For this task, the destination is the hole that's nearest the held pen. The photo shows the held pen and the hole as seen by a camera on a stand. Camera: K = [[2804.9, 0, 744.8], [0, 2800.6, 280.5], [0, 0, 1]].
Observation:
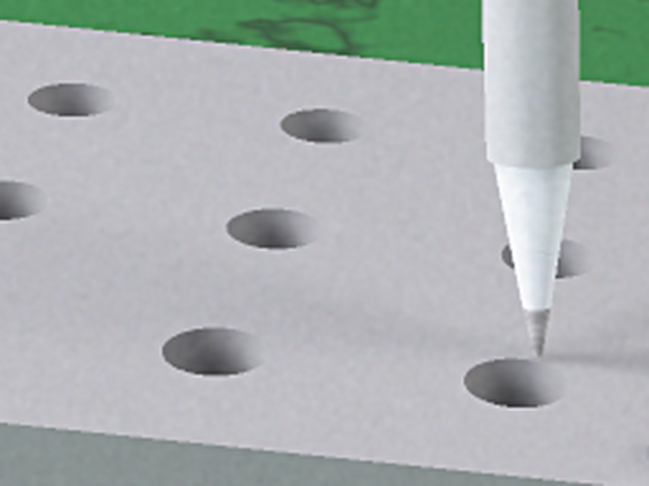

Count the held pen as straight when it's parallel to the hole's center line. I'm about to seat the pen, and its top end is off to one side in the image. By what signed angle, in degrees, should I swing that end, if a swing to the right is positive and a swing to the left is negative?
4.9°
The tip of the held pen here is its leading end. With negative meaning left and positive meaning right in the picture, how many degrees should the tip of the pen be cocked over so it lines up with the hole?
-4.9°
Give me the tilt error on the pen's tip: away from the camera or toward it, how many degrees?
Toward the camera, 8.8°
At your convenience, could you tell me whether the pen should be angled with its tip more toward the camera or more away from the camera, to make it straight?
Away
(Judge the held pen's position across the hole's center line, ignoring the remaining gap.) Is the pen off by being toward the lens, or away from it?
Away from the lens, 4.8 mm.
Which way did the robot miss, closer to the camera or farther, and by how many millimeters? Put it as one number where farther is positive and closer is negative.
+4.8 mm
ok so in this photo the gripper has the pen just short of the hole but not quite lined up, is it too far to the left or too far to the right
too far to the right
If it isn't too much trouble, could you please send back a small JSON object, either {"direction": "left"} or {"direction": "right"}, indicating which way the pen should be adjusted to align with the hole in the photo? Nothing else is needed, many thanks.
{"direction": "left"}
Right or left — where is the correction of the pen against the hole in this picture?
Left
